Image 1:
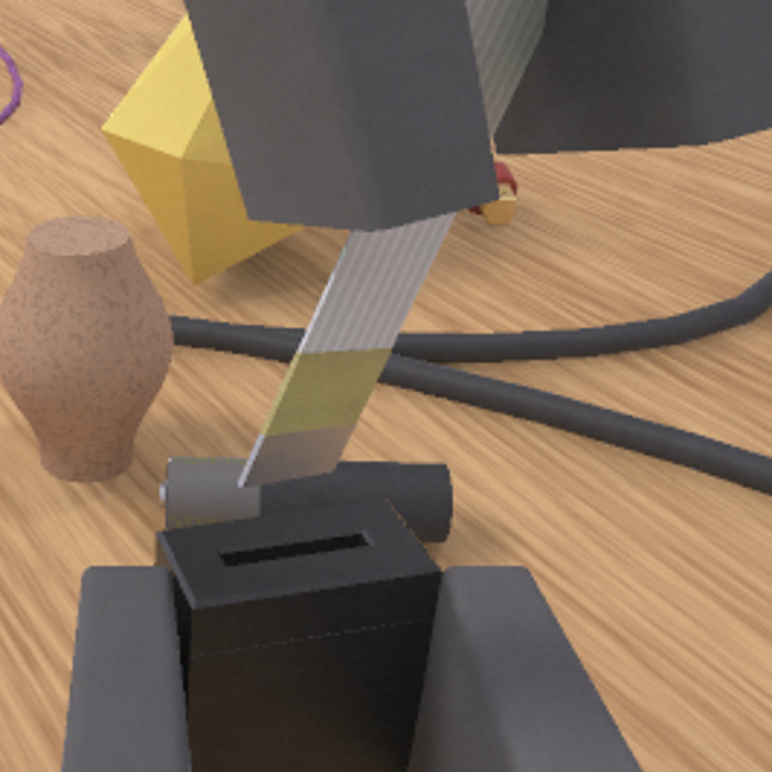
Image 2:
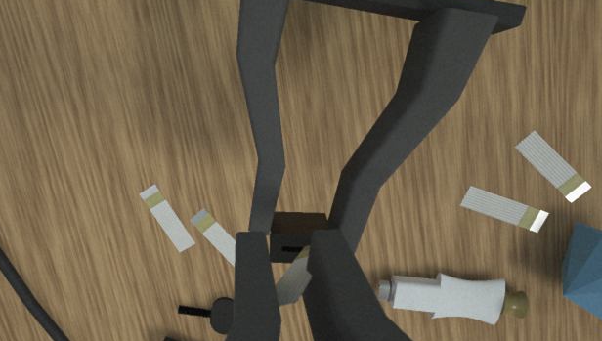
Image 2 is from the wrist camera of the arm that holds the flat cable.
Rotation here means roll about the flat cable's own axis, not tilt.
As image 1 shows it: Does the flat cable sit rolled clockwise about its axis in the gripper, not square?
no
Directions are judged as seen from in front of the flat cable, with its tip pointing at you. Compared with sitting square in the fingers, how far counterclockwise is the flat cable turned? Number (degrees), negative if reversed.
-28
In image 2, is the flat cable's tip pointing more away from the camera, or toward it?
away
